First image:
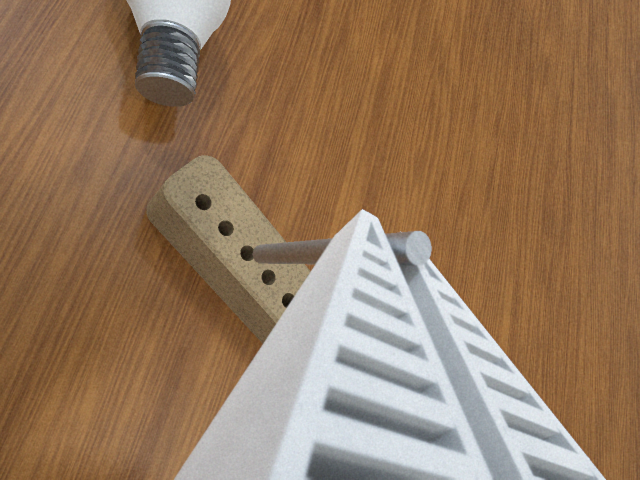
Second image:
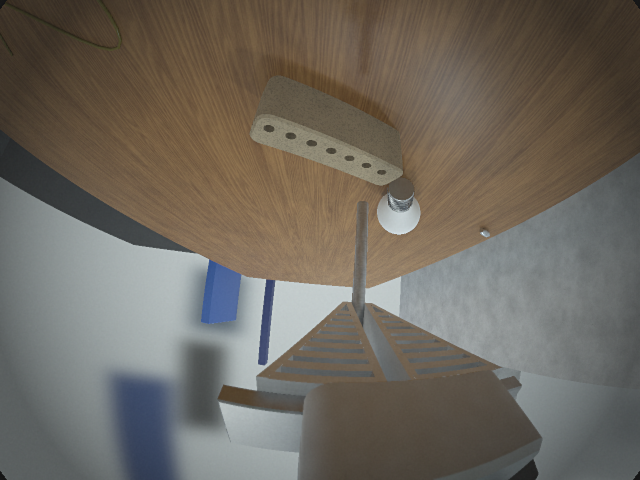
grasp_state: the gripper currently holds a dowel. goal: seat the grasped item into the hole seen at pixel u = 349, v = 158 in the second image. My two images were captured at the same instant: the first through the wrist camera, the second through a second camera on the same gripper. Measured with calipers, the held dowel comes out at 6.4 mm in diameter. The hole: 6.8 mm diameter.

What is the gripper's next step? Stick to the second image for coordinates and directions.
Tilt the dowel's rear end 7.2° away from the viewer, pivoting on its tip. Shift the dowel 8.8 mm to the left and 7.9 mm away from the viewer. Then push it straight in.
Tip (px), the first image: [261, 254]
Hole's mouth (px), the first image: [247, 253]
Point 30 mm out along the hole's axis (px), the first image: [280, 241]
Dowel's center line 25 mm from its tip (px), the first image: [296, 252]
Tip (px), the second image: [362, 203]
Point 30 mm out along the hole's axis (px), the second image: [347, 199]
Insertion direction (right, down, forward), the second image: [0.09, -0.96, 0.27]
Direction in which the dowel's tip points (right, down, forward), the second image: [0.10, -0.92, 0.38]
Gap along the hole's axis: 36.3 mm
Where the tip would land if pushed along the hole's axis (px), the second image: [363, 151]
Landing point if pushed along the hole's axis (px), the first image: [224, 266]

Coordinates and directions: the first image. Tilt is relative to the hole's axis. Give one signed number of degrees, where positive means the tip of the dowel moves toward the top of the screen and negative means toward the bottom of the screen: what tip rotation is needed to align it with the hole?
-6.2

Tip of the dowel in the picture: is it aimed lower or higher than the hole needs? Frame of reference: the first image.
higher
